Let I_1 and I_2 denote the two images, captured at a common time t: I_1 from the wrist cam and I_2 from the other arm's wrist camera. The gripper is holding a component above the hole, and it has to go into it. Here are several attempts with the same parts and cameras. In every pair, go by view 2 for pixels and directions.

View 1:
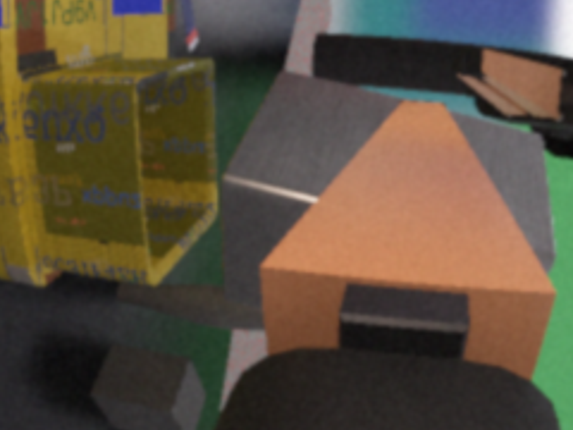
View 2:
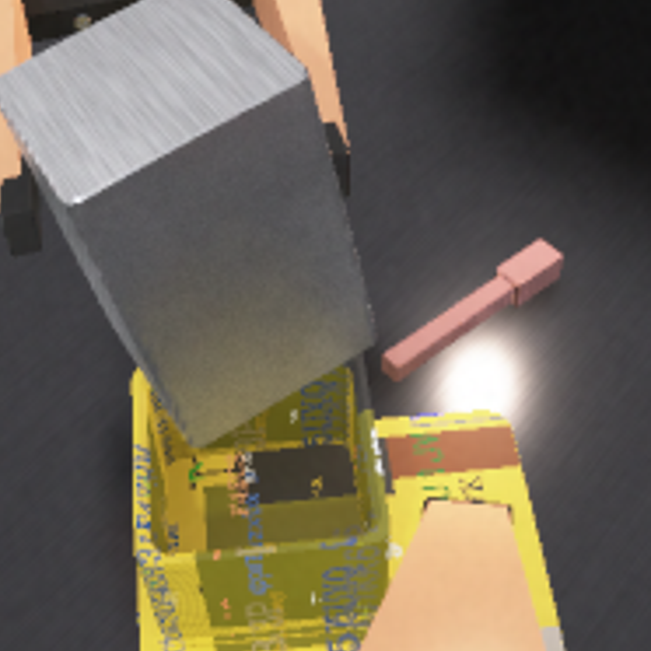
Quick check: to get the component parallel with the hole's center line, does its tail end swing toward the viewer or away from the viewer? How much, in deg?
0°
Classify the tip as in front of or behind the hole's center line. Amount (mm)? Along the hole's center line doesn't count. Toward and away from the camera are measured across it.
behind, 15.8 mm
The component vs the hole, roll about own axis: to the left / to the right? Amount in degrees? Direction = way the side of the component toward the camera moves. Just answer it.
right, 24°
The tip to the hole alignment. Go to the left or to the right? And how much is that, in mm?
right, 0.1 mm

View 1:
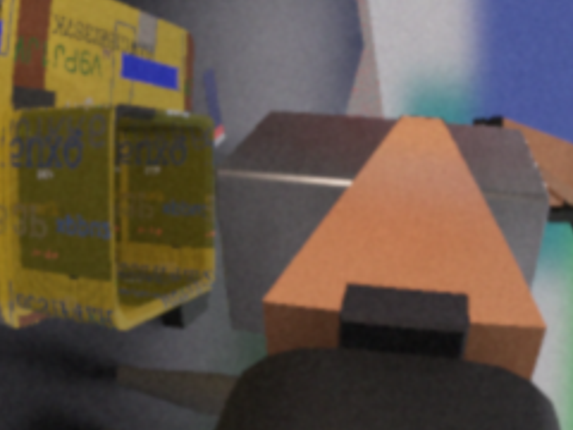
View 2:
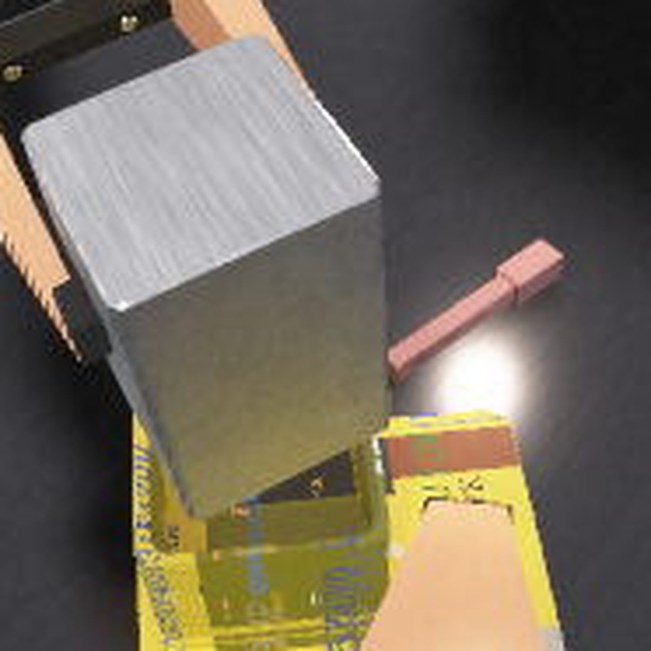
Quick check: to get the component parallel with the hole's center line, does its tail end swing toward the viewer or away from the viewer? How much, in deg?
away, 5°
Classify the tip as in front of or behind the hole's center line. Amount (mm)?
in front, 3.0 mm
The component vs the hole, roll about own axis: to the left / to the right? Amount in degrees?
right, 21°
